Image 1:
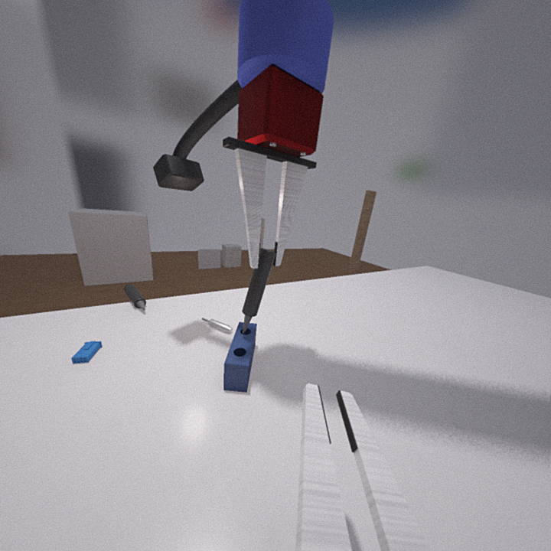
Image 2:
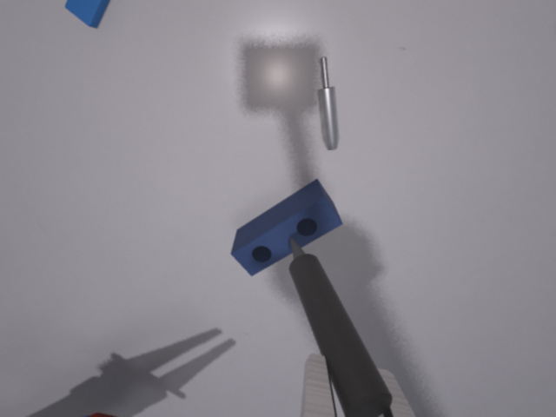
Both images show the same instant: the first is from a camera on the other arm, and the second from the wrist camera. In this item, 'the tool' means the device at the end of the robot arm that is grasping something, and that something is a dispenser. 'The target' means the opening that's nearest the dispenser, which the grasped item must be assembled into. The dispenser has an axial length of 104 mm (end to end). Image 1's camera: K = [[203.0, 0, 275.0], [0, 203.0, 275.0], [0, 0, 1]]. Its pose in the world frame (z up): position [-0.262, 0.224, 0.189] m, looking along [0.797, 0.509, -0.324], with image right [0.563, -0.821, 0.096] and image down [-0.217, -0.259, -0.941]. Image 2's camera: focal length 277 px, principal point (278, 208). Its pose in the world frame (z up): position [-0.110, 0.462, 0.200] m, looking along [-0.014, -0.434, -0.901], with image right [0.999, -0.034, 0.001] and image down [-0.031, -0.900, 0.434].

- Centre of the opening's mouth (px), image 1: (245, 331)
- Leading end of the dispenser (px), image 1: (243, 333)
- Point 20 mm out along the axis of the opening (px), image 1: (246, 317)
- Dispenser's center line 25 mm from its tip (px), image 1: (249, 314)
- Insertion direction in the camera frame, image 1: [-0.10, 0.94, 0.32]
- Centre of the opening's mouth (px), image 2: (306, 227)
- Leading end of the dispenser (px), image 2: (291, 239)
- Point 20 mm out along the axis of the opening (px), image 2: (310, 243)
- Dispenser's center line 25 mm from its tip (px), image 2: (303, 264)
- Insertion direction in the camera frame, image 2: [0.00, -0.43, 0.90]
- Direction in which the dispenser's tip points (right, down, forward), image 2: [-0.23, -0.49, 0.84]
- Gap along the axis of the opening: 5.9 mm
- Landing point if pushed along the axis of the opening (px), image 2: (291, 234)
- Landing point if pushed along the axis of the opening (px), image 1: (243, 337)

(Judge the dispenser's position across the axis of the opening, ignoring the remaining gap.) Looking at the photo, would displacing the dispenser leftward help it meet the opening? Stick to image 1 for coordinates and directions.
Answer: No

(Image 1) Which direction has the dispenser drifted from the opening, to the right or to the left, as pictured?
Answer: It has drifted to the left.

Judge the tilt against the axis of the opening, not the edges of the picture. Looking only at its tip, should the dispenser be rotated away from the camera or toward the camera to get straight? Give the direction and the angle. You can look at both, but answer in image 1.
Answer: Away from the camera, 7°

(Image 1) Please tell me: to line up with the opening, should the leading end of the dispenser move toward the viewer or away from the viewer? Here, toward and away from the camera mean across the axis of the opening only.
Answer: Away

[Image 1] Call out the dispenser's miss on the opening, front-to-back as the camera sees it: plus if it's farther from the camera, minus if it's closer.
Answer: -11.7 mm

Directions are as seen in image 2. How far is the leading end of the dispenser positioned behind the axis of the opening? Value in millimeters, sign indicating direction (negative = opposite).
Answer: 4.3

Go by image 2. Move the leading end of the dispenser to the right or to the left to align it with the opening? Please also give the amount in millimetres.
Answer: 11.2 mm right

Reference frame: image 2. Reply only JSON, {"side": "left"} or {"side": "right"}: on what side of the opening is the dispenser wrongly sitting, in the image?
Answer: {"side": "left"}
